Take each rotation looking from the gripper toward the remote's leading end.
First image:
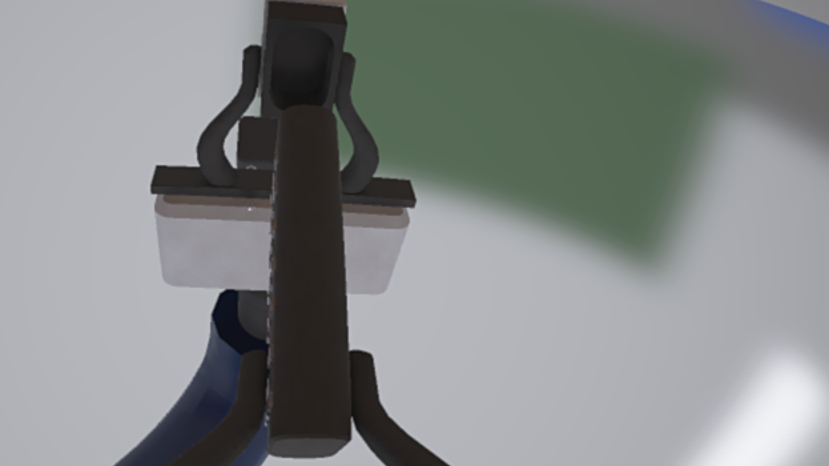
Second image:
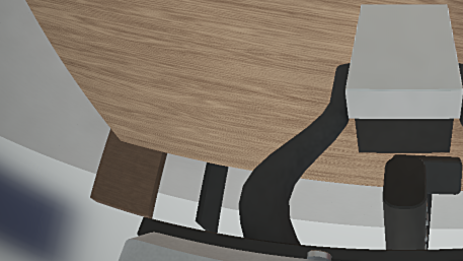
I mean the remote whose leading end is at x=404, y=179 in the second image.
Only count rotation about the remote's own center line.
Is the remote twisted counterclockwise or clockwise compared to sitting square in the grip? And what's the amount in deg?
Clockwise, 7°
